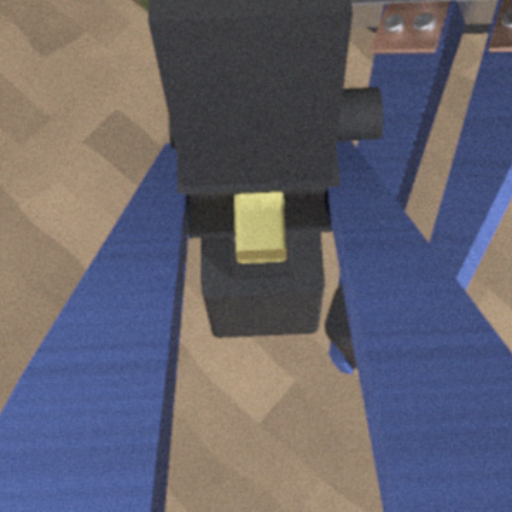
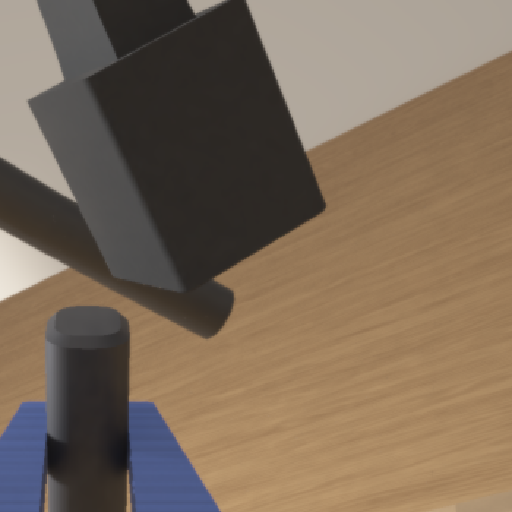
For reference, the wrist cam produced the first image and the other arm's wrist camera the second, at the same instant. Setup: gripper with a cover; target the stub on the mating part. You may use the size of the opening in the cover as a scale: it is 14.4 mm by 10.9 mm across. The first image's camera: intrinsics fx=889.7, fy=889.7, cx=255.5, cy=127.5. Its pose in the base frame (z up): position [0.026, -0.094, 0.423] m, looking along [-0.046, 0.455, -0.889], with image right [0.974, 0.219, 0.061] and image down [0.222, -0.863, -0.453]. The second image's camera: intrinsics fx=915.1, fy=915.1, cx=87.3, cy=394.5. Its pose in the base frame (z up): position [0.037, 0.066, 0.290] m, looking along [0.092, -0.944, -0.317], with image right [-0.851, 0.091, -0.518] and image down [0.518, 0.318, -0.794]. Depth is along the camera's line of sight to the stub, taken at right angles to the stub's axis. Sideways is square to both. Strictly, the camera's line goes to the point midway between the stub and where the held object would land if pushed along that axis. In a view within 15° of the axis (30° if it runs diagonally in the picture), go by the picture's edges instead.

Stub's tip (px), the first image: (351, 307)
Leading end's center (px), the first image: (262, 275)
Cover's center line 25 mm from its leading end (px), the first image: (260, 224)
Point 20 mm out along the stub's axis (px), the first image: (310, 257)
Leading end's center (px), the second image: (212, 245)
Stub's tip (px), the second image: (87, 320)
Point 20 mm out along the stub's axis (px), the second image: (87, 155)
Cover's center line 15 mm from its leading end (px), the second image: (160, 129)
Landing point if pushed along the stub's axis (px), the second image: (208, 320)
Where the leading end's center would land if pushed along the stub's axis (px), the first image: (282, 297)

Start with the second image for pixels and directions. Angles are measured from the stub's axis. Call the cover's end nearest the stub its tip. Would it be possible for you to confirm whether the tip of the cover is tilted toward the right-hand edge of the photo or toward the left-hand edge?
It is tilted toward the right-hand edge.

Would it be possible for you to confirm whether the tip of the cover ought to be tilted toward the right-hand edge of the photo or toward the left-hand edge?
It ought to be tilted toward the left-hand edge.

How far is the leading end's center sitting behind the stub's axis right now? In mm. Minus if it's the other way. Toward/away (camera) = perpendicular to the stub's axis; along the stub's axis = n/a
+1

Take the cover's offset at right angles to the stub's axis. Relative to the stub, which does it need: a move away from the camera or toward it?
toward

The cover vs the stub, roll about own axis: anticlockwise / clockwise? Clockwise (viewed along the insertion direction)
Anticlockwise

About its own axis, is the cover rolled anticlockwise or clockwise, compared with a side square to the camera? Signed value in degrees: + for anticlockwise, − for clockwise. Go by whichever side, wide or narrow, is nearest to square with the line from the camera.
+22.6

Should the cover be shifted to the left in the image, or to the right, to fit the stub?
It should be shifted to the left.
